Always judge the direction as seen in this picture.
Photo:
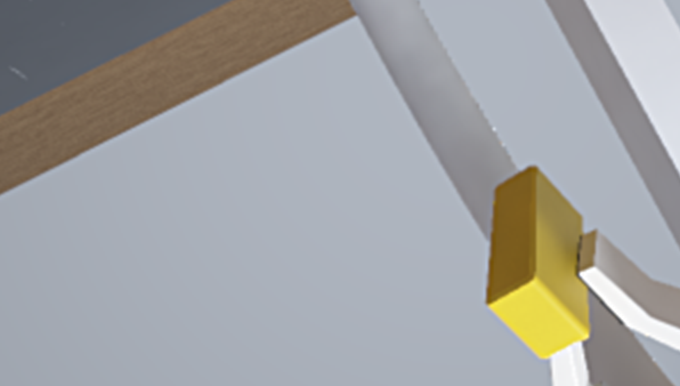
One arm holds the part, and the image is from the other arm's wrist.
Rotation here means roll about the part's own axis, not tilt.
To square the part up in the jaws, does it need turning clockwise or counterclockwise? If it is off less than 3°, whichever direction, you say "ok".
clockwise
